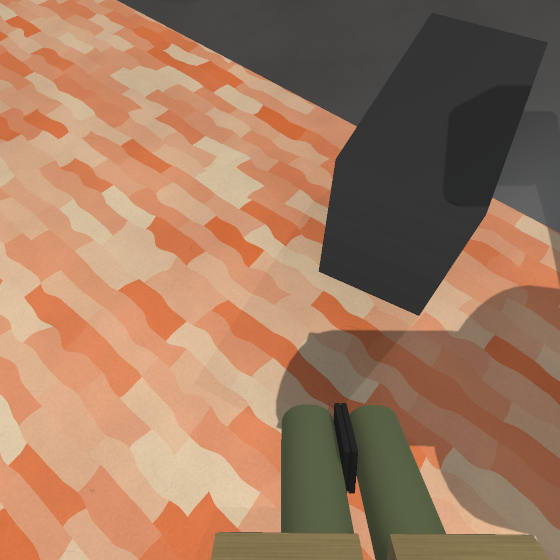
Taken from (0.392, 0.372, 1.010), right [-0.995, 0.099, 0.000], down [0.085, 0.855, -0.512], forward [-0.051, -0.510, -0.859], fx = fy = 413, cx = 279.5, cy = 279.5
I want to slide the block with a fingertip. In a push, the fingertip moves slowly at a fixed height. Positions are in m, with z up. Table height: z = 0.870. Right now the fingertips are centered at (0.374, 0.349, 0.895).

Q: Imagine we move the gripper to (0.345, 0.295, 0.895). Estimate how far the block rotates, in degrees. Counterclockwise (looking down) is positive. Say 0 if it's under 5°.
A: 0

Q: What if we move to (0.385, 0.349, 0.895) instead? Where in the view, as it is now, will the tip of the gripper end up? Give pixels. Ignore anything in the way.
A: (297, 426)

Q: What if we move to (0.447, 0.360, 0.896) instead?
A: (50, 499)
